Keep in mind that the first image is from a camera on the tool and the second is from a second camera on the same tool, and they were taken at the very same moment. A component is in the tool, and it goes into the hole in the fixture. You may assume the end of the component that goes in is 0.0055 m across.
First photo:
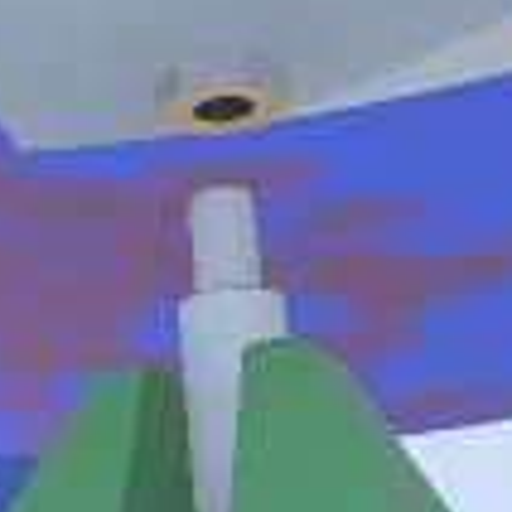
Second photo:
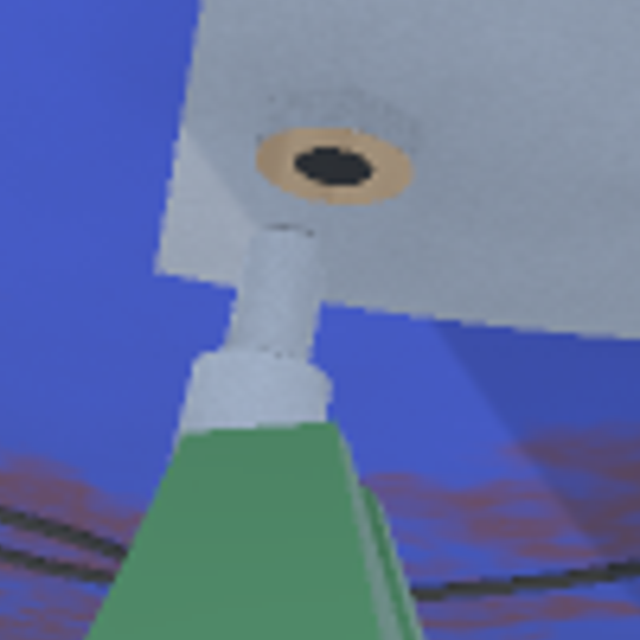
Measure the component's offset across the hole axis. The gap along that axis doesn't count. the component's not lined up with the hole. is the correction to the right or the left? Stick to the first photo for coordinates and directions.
to the right
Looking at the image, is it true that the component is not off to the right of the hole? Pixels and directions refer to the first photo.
Yes
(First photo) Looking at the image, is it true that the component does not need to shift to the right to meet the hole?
No
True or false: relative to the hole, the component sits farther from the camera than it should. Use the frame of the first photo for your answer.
True
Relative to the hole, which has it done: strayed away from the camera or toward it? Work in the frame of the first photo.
away
